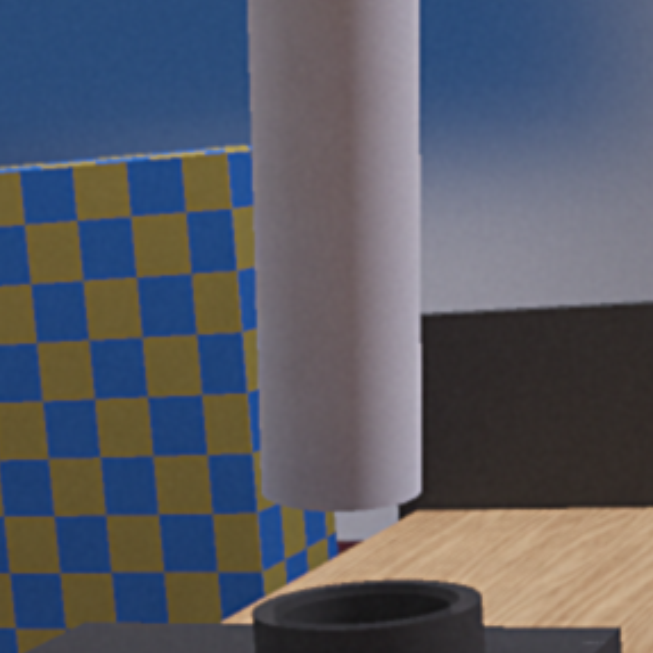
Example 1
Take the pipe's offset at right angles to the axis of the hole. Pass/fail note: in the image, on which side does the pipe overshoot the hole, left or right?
Left

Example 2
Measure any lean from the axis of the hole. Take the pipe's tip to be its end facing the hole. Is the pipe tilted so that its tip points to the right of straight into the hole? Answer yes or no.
no

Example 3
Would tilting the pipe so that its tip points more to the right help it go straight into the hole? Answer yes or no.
yes

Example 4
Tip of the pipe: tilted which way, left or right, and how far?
3° to the left

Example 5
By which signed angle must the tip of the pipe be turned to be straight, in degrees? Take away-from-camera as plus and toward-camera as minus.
-7°

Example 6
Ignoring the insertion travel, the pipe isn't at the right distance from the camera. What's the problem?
It's too far from the camera.
